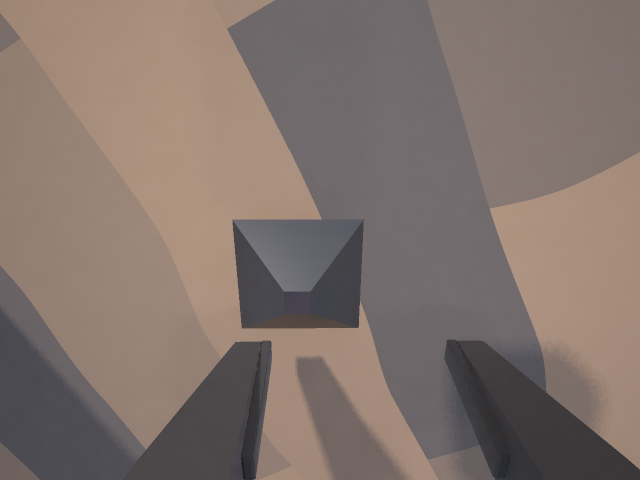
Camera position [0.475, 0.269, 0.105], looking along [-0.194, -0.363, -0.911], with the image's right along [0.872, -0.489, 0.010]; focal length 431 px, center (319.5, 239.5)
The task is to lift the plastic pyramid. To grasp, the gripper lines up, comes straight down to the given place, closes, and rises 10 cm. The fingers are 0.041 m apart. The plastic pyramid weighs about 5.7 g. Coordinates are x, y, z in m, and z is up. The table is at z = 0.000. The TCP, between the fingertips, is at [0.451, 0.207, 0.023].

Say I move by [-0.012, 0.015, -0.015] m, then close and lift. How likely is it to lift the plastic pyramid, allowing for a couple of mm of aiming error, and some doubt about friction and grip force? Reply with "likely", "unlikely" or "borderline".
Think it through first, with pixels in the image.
Open fingertips: [206, 292] and [363, 291]
Their height above the table: 0.008 m
Way in: clear.
The fingers overlap it by 0.005 m from their tips.
They meet a corner or a slope.
That's too steep for friction to hold.
Answer: unlikely
